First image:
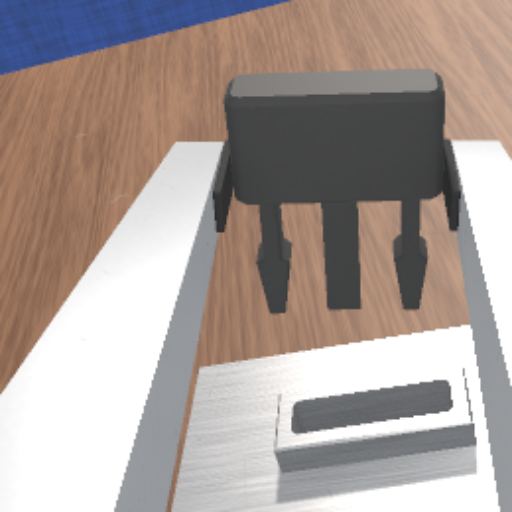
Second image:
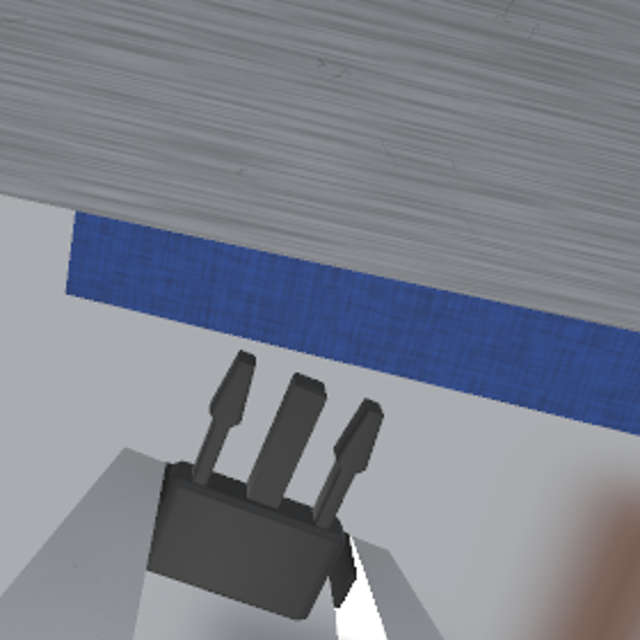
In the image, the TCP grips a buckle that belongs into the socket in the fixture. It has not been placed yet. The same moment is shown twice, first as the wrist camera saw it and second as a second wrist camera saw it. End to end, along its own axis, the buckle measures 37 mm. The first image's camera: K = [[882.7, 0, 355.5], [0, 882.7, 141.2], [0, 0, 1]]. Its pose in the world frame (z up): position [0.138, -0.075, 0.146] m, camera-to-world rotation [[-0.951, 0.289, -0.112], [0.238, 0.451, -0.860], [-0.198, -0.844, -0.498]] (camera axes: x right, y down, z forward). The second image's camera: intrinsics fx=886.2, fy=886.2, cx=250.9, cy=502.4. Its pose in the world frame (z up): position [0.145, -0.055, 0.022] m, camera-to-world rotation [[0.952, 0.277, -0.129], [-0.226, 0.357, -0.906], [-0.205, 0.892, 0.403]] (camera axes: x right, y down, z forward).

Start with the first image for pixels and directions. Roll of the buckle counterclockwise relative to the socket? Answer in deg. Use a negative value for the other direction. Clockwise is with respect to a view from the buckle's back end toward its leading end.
0
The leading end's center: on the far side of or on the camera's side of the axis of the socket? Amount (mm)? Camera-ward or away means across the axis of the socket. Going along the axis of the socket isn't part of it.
4 mm to the far side
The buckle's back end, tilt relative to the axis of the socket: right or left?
right
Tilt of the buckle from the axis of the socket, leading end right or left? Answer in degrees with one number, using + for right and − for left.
-10
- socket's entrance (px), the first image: (371, 406)
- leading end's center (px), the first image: (344, 298)
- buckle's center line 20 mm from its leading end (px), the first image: (339, 190)
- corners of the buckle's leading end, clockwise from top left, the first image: (272, 288), (417, 284), (419, 309), (269, 313)
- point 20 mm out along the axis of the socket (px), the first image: (345, 314)
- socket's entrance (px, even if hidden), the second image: (344, 254)
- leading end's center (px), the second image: (311, 382)
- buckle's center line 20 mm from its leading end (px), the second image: (261, 496)
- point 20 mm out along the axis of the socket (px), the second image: (310, 394)
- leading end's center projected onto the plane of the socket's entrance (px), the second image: (344, 250)
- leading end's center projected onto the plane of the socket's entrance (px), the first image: (368, 386)
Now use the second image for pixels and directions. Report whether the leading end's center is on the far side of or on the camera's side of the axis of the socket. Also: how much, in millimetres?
4 mm to the far side
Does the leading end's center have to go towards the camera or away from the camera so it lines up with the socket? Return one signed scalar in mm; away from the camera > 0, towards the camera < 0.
-4
